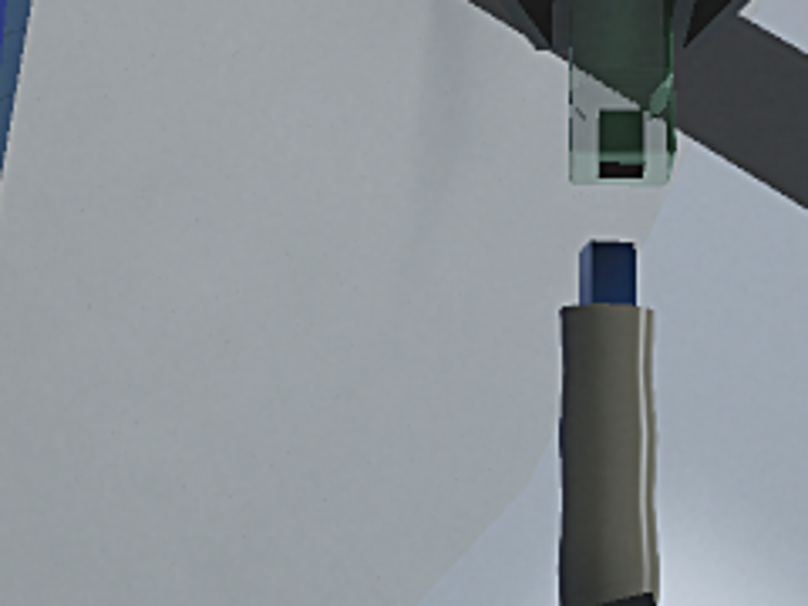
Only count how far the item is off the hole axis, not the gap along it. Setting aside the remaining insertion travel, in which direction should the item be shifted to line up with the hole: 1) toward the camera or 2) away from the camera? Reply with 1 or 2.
2
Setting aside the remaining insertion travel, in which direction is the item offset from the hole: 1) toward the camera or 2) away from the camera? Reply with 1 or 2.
1
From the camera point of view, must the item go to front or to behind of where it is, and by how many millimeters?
To behind, 12.4 mm
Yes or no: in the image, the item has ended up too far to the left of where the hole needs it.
Yes
